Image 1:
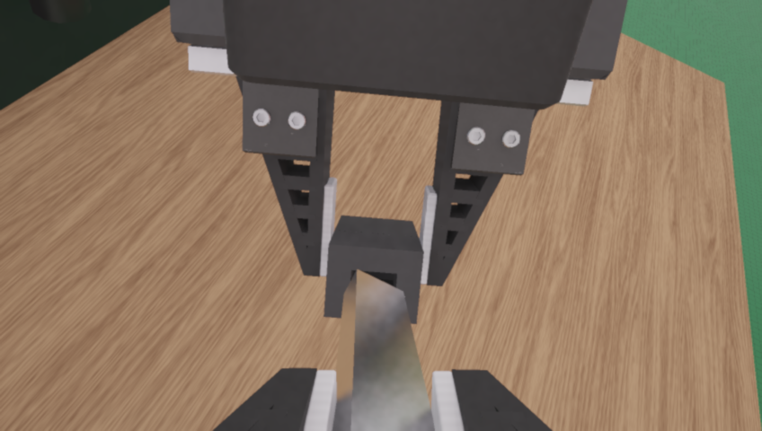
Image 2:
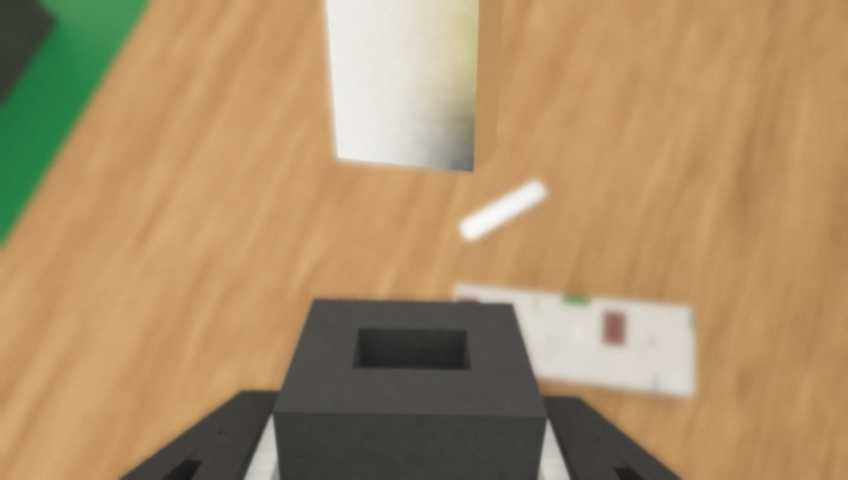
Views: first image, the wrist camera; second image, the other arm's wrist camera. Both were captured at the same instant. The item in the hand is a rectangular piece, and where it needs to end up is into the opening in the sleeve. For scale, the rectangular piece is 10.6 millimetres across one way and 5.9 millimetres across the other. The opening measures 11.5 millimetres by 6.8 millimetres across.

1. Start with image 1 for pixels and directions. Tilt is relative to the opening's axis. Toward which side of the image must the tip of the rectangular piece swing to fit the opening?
Right
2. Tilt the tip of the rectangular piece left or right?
Right
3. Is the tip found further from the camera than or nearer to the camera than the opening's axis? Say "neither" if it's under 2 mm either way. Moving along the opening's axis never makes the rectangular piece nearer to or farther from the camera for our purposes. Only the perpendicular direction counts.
nearer
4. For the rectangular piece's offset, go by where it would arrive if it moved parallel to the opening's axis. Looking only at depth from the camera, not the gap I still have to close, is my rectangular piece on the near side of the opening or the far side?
It's on the near side.
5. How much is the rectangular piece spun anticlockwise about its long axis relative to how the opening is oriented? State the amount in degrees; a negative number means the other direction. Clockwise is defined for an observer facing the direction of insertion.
-23
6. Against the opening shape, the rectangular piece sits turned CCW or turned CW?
CW
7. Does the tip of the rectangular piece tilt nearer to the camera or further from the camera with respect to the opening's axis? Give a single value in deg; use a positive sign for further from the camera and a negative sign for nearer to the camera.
-1
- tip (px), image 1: x=373, y=292
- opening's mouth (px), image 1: x=373, y=284
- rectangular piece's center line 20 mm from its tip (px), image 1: x=376, y=335
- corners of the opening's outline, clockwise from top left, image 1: x=351, y=270, x=397, y=273, x=394, y=299, x=349, y=296
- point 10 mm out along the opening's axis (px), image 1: x=372, y=298
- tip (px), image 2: x=418, y=155
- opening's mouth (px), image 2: x=412, y=347
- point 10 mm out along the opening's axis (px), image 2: x=414, y=260
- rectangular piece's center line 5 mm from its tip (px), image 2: x=417, y=87
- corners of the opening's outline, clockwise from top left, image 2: x=359, y=327, x=466, y=330, x=471, y=370, x=351, y=368
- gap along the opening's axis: 21.7 mm
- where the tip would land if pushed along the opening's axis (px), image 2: x=412, y=384
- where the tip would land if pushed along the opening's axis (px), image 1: x=374, y=263
